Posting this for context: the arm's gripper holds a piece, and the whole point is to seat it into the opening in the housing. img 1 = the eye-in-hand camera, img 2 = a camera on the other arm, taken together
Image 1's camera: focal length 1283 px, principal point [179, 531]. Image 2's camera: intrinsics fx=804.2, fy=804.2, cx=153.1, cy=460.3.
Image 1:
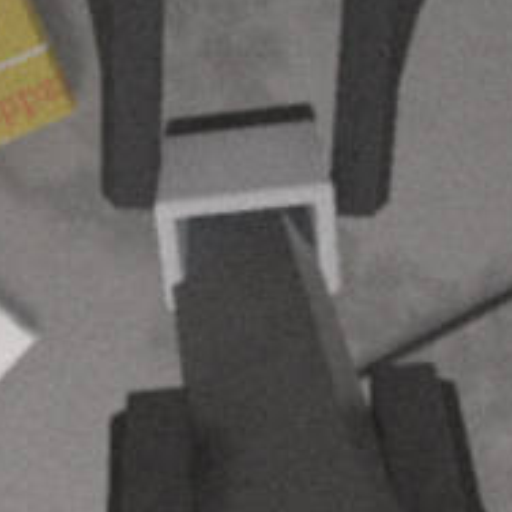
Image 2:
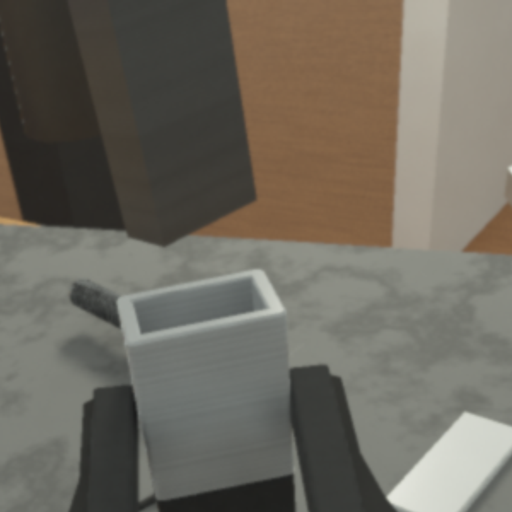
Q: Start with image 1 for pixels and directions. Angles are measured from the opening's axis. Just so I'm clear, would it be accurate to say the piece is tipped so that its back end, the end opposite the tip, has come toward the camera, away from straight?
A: No
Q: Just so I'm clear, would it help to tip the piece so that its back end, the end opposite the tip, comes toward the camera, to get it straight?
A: Yes
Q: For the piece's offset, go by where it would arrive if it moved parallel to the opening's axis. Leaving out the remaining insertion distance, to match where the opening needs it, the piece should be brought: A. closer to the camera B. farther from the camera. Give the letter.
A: B
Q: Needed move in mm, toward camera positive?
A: -2.1 mm
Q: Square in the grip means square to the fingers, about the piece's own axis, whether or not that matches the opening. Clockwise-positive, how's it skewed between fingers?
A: -30°
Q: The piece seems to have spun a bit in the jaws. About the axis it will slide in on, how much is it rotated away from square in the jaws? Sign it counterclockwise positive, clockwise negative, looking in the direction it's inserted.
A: 30°
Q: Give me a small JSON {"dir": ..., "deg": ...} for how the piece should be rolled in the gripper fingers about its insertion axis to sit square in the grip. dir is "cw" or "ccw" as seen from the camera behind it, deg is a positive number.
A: {"dir": "cw", "deg": 30}
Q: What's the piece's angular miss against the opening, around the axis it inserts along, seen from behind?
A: 30 degrees counterclockwise
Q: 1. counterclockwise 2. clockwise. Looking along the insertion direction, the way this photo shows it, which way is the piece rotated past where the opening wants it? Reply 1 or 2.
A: 1
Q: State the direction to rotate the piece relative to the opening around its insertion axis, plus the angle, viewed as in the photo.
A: clockwise, 30°
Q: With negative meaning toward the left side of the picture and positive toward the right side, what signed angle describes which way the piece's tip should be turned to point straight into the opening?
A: +4°
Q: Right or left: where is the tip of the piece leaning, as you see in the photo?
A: left
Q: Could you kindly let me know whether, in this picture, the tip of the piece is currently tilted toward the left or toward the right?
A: The tip is tilted toward the left.
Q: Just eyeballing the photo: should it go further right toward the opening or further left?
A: It should go further right.
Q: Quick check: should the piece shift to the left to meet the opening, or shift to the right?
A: It should shift to the right.
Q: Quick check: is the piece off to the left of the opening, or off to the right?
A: It's off to the left.
